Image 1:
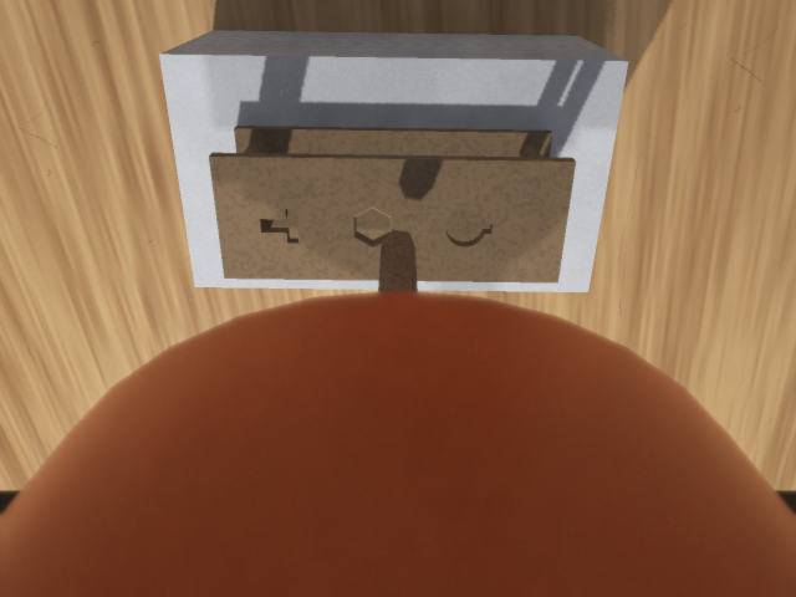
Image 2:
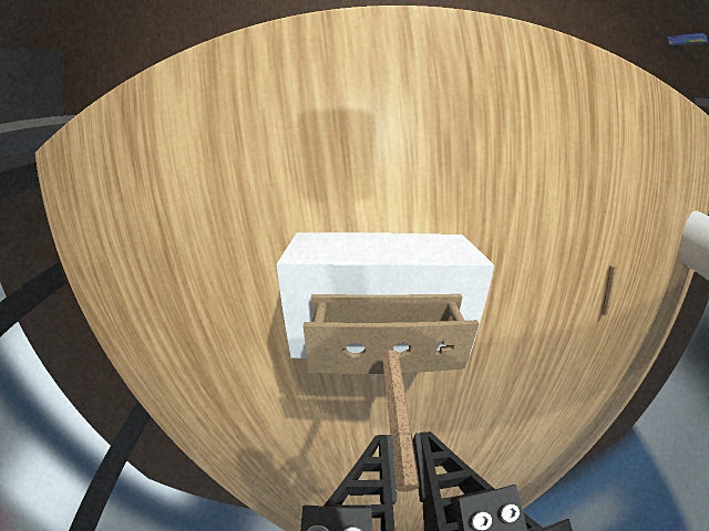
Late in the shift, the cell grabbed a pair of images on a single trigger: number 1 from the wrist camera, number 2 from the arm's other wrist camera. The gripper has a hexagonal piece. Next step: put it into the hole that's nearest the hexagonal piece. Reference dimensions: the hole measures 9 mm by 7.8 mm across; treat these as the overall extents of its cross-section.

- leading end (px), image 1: (398, 244)
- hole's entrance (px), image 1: (372, 227)
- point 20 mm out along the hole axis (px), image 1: (369, 265)
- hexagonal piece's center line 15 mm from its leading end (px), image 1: (398, 274)
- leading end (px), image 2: (390, 355)
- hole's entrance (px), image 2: (401, 349)
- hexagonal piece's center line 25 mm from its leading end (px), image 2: (396, 400)
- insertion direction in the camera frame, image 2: [0.01, -0.42, 0.91]
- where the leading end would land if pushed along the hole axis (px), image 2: (389, 347)
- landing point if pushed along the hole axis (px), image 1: (398, 234)

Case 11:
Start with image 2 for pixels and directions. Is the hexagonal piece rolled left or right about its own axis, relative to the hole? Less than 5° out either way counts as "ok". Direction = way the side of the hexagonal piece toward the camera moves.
left

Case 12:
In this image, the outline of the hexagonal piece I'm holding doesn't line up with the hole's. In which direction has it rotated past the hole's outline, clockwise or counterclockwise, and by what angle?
Counterclockwise, 20°.

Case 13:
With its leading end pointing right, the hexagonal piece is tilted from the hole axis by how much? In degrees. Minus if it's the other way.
0

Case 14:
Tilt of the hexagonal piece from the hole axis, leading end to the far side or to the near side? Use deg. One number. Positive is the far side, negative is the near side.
0

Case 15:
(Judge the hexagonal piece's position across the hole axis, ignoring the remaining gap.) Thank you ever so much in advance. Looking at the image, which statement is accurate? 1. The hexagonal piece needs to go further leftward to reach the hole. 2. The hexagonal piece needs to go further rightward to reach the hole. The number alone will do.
2

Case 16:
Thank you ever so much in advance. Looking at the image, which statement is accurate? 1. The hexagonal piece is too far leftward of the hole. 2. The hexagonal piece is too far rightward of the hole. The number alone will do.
1

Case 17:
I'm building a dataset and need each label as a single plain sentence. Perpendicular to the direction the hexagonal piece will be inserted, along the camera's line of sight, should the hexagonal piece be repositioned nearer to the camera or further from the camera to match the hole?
It should be repositioned further from the camera.
